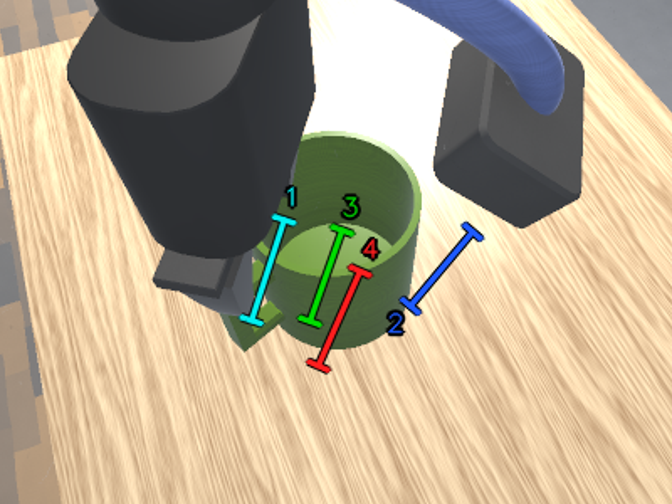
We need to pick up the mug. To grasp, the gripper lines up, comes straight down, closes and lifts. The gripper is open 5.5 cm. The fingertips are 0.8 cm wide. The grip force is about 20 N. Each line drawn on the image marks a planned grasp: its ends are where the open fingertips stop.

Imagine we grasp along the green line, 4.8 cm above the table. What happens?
It's held firmly, and lifts cleanly.
